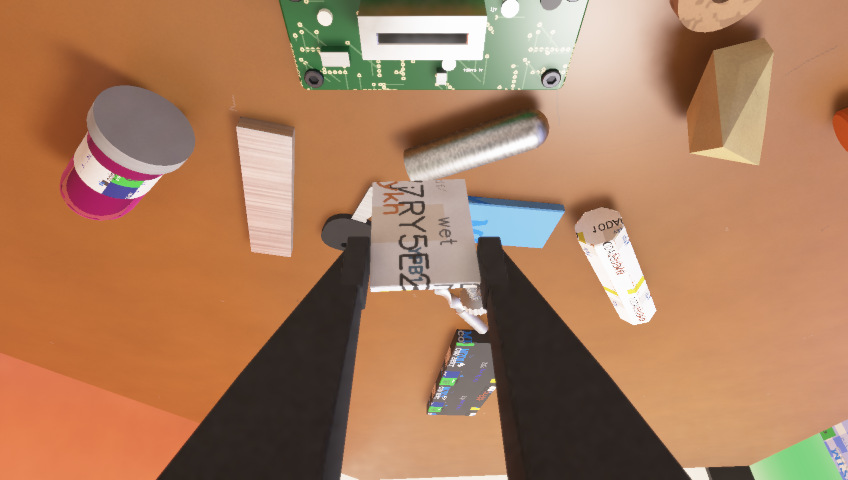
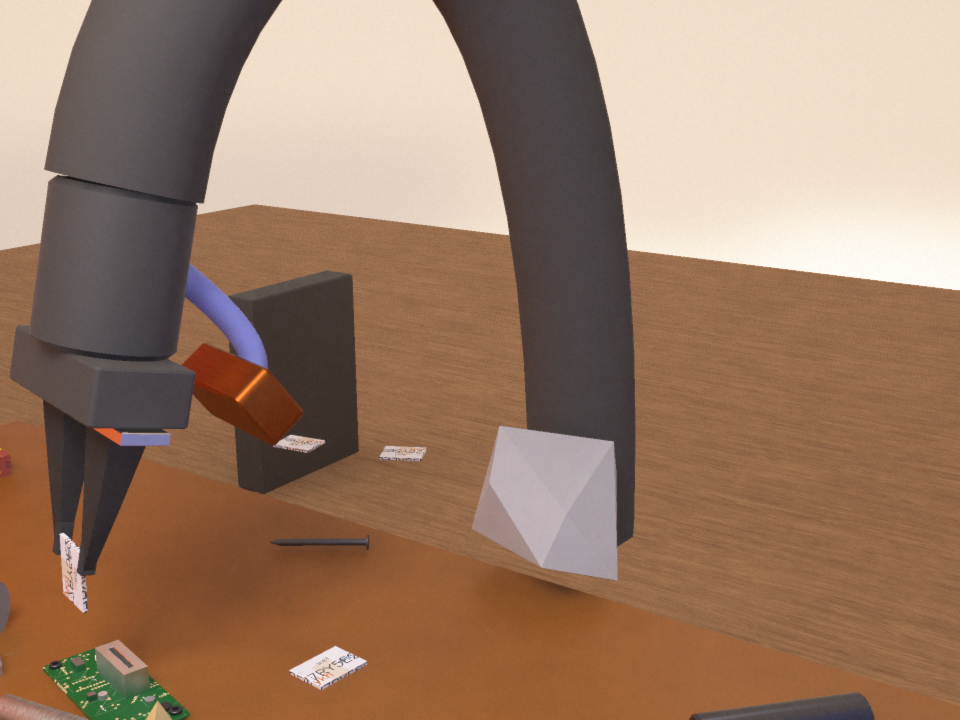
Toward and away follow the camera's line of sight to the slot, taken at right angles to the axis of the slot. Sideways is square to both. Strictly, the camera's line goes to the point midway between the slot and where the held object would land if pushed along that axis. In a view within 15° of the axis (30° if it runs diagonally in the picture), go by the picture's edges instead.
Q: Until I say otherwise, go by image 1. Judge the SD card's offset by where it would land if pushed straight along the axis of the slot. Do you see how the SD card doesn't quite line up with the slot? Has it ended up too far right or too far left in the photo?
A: It's ended up too far left.
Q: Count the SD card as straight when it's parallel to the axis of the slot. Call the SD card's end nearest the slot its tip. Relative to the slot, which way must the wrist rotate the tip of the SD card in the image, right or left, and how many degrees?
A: Right, 3.0 degrees
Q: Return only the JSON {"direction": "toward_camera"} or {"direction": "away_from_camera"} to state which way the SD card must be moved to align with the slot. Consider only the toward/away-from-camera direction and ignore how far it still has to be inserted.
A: {"direction": "toward_camera"}
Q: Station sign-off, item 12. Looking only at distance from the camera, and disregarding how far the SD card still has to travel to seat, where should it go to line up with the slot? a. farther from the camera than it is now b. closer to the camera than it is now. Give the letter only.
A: b
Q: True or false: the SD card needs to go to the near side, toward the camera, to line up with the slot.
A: True
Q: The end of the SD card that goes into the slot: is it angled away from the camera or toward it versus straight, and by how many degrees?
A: Away from the camera, 1.5°
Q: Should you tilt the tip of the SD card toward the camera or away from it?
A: toward
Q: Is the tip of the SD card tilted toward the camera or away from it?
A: away
